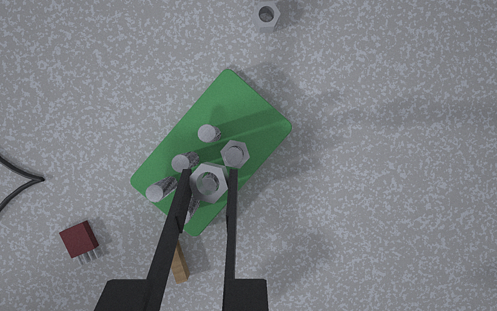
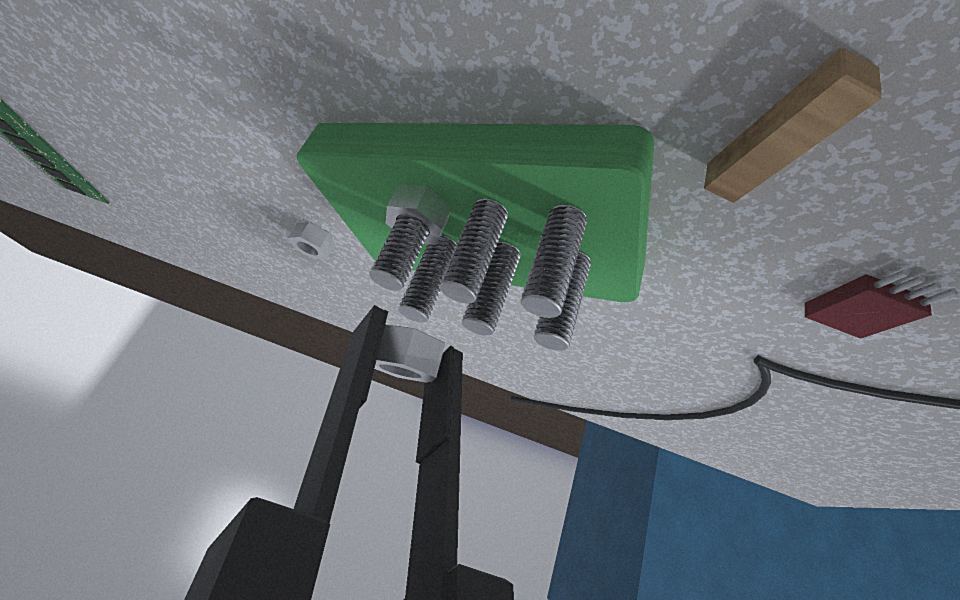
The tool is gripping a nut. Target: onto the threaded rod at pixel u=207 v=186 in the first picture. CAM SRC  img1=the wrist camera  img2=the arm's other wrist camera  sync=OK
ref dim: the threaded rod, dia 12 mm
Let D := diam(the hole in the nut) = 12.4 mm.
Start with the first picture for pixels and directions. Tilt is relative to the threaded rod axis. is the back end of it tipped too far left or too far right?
left

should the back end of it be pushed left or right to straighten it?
right

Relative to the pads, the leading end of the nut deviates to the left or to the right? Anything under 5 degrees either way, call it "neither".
Right

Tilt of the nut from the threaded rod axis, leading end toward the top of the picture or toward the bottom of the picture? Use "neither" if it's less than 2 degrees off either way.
neither

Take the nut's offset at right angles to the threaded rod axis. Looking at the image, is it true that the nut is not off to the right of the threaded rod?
No

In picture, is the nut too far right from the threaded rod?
Yes

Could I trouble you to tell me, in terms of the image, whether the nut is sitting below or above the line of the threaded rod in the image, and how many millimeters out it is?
Above, 7.1 mm

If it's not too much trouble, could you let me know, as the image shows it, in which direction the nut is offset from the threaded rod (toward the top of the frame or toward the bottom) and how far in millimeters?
Toward the top of the frame, 7.1 mm
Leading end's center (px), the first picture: [212, 180]
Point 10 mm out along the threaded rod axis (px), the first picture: [204, 190]
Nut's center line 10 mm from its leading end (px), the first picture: [207, 183]
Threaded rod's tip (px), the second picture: [457, 293]
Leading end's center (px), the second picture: [410, 337]
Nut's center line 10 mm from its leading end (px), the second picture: [400, 370]
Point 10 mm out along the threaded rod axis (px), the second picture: [445, 323]
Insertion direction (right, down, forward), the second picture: [0.32, -0.84, 0.43]
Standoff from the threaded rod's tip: 16.3 mm
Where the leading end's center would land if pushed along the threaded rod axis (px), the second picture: [431, 289]
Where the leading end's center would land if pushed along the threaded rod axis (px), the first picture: [216, 175]

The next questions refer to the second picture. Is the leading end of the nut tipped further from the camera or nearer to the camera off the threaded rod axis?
Nearer

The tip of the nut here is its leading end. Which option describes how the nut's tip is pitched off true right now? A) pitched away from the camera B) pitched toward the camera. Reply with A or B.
B

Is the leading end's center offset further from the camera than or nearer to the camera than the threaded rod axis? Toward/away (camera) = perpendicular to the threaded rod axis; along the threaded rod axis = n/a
Further

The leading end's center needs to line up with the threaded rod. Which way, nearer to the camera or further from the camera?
Nearer

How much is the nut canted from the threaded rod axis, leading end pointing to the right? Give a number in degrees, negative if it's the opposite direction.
-6.7
